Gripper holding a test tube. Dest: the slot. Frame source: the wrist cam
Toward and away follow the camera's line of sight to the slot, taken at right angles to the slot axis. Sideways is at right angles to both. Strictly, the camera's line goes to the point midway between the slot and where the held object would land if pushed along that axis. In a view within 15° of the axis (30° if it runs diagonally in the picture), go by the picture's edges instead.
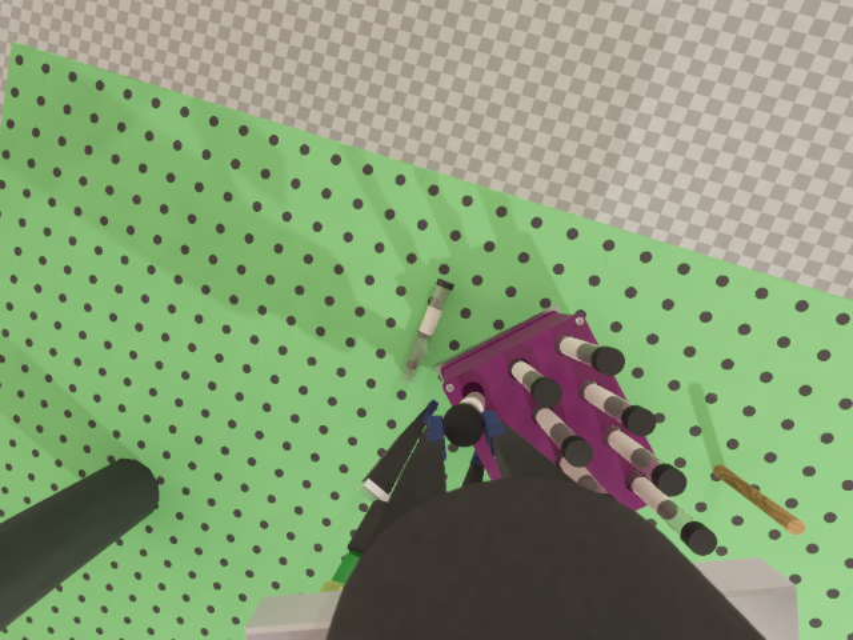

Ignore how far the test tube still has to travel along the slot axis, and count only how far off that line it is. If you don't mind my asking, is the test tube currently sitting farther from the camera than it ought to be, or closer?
farther
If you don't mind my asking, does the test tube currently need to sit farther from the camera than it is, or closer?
closer
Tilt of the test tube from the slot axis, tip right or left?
right
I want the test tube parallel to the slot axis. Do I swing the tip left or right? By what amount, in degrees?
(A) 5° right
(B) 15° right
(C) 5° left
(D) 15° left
C
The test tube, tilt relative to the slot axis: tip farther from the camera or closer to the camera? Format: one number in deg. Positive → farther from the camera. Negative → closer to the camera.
17
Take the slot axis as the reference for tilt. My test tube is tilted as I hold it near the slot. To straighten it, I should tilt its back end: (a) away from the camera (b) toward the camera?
a
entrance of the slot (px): (472, 393)
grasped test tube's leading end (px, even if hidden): (475, 401)
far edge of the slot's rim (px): (477, 403)
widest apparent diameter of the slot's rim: 23 px
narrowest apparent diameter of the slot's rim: 22 px
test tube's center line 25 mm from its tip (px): (473, 404)
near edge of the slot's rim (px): (468, 382)
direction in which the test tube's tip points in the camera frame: [0.21, 0.20, 0.96]
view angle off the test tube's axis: 6°
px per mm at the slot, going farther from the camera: 1.2
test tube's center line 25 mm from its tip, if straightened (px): (480, 414)
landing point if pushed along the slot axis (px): (473, 395)
